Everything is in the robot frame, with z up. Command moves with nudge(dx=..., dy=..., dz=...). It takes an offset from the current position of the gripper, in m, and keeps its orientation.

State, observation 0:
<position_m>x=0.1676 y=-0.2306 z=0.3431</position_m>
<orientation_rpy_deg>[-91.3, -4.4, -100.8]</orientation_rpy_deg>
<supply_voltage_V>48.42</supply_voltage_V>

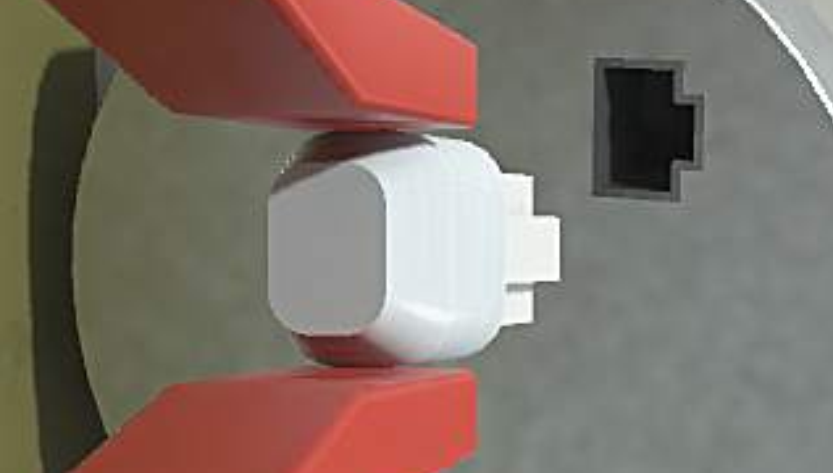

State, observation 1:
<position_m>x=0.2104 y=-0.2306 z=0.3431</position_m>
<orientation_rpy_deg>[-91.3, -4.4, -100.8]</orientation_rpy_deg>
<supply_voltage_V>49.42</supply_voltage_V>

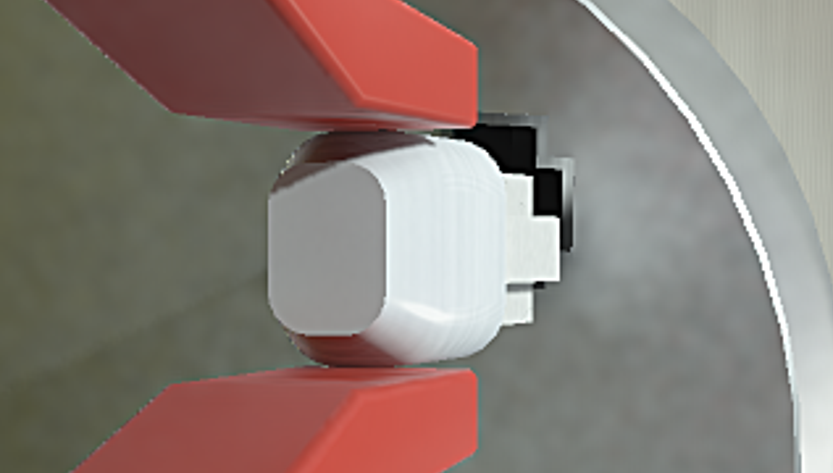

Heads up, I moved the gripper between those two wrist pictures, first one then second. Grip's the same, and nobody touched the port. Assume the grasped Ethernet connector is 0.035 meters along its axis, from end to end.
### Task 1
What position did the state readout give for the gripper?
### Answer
x=0.2104 y=-0.2306 z=0.3431
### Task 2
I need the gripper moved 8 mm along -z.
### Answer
nudge(dx=0.0000, dy=0.0000, dz=-0.0080)
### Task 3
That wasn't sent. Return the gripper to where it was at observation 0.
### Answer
nudge(dx=-0.0428, dy=0.0000, dz=0.0000)
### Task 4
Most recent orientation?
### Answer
[-91.3, -4.4, -100.8]
